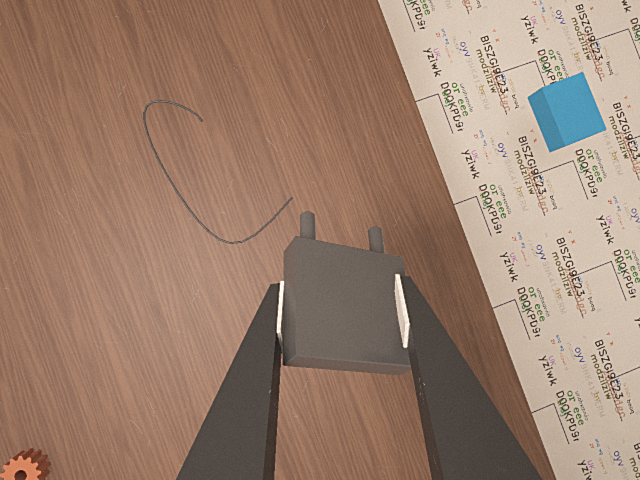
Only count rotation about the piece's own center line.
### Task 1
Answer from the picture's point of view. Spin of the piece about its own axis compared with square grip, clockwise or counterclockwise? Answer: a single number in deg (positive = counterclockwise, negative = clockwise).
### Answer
-28
